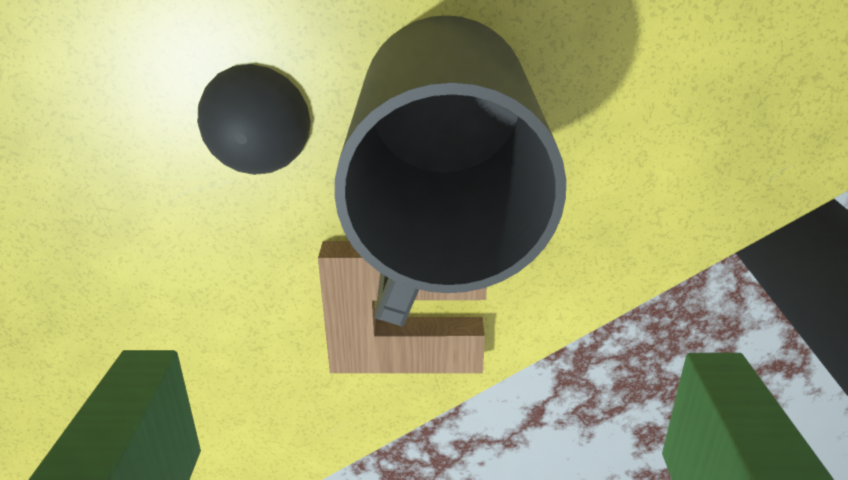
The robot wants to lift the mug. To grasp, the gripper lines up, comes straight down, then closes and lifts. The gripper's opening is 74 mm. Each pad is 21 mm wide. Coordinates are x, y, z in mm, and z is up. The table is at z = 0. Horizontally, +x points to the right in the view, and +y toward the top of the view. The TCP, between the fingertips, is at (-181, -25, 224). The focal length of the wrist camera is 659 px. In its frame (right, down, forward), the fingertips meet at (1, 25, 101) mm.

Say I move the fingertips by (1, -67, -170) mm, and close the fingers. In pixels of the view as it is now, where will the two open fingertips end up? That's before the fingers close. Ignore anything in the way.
(346, 238) and (519, 239)

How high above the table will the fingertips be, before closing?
54 mm

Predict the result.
It's held firmly, and lifts cleanly.
